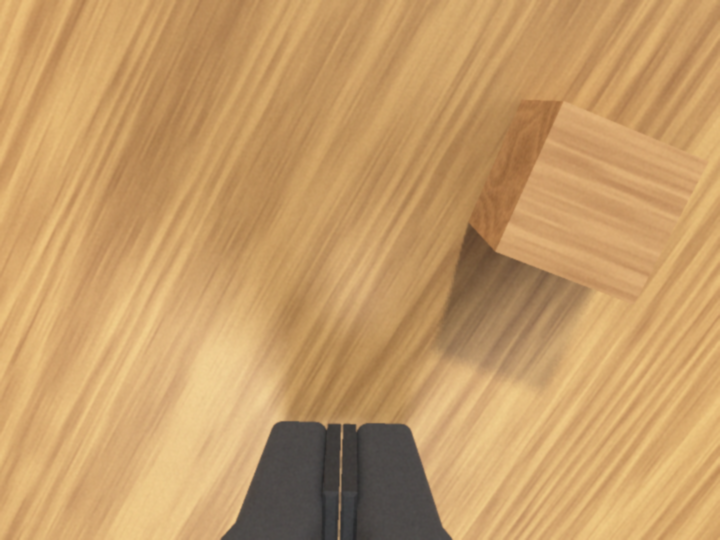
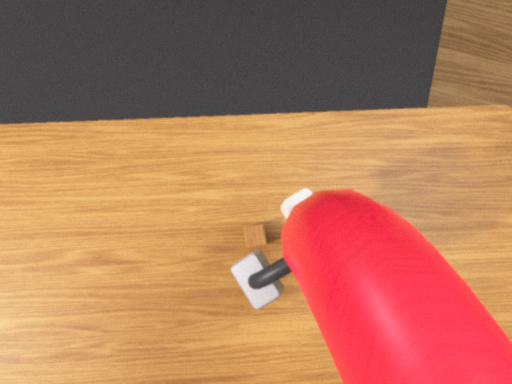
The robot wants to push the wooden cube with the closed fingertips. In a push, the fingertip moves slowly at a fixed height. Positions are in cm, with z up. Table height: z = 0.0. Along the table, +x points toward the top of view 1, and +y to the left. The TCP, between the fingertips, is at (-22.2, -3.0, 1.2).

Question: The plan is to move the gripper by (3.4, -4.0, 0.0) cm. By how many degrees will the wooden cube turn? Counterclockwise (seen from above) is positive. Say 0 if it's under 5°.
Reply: 19
